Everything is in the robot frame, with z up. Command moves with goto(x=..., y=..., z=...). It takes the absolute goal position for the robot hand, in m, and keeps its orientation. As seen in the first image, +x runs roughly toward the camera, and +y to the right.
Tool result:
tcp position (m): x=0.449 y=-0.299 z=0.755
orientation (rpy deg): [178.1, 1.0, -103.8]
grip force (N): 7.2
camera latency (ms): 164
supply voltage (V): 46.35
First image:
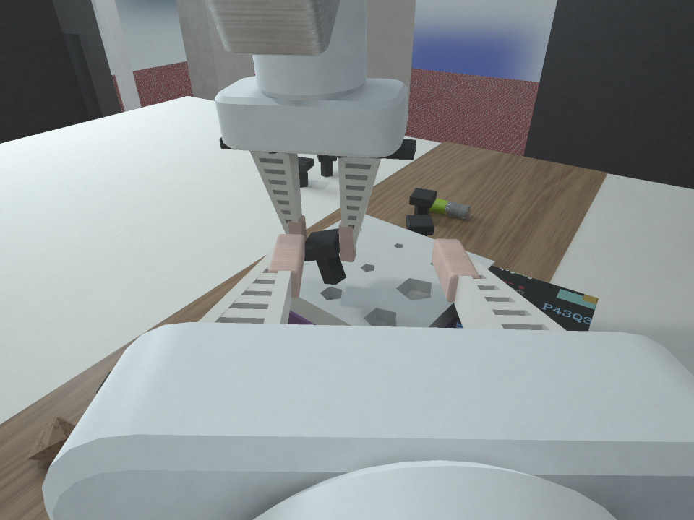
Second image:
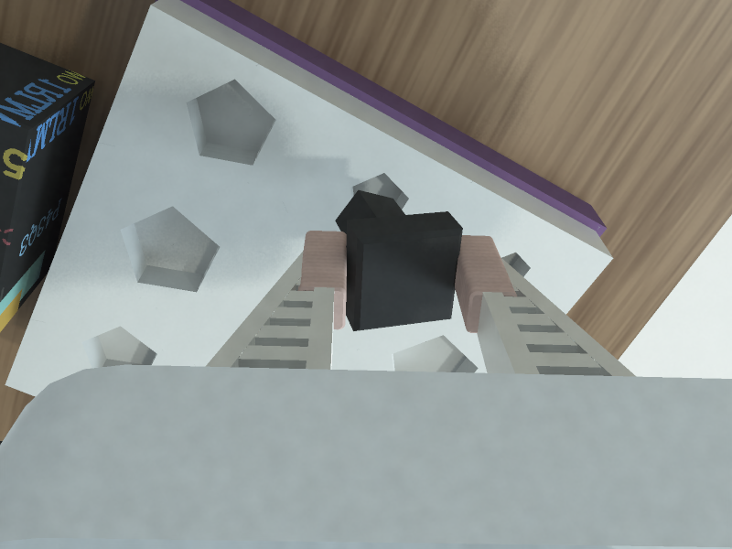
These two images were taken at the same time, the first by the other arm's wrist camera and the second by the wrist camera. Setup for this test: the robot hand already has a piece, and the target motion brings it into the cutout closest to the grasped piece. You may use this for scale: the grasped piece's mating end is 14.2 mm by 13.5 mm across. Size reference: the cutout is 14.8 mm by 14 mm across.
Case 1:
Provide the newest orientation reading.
[178.1, 1.0, -103.8]
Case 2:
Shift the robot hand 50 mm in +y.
goto(x=0.449, y=-0.249, z=0.755)
